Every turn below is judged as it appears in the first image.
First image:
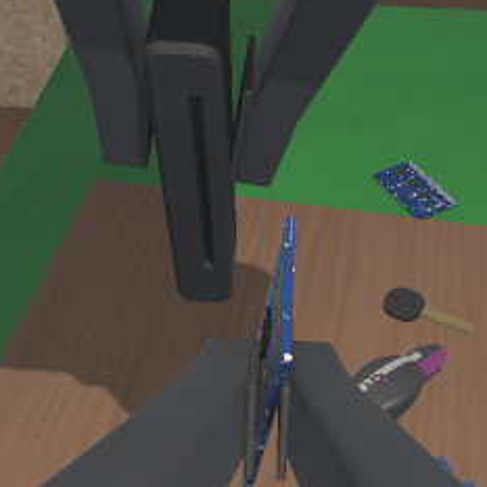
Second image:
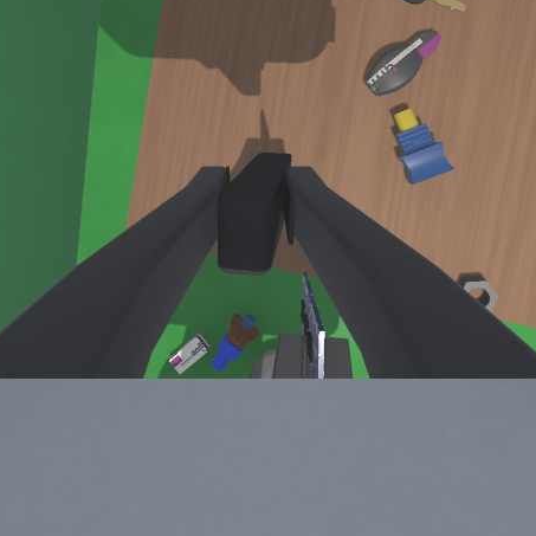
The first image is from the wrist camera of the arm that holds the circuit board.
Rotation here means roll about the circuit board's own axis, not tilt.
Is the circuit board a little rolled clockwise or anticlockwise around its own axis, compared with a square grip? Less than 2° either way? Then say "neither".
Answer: Clockwise
